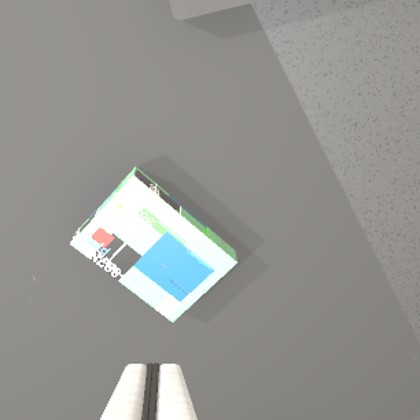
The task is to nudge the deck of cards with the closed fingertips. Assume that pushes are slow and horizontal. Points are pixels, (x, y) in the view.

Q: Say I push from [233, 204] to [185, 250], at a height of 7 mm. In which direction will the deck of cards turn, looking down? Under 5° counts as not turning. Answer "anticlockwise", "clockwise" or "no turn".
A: clockwise
